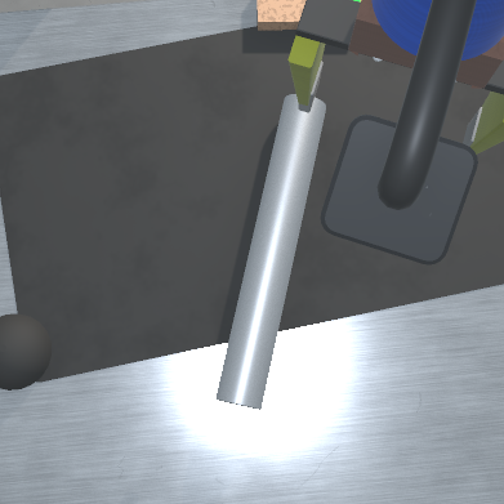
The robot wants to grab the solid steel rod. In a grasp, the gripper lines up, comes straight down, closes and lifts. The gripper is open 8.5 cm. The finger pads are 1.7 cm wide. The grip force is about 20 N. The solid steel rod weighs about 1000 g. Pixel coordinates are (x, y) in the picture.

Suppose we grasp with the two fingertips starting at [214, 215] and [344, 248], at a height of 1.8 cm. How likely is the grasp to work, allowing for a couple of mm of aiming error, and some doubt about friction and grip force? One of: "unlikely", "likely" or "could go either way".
could go either way
